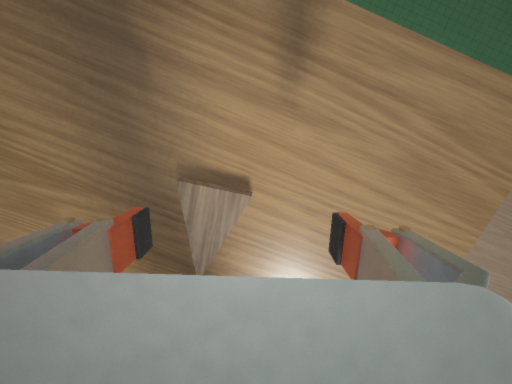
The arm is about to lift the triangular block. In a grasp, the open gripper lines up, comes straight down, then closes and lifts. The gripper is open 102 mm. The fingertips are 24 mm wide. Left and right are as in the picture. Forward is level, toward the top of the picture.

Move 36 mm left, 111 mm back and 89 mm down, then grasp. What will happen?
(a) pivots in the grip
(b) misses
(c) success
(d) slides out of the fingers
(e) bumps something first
b
